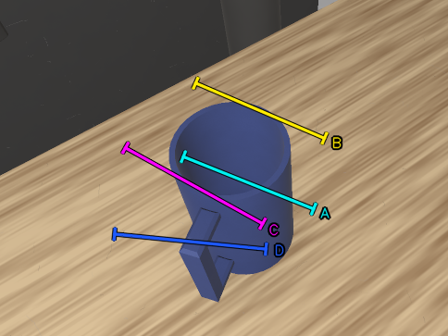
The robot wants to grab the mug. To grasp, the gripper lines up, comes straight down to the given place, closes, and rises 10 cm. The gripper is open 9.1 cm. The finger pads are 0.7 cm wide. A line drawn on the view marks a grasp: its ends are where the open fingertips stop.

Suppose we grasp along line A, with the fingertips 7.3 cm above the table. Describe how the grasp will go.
It's held firmly, and lifts cleanly.
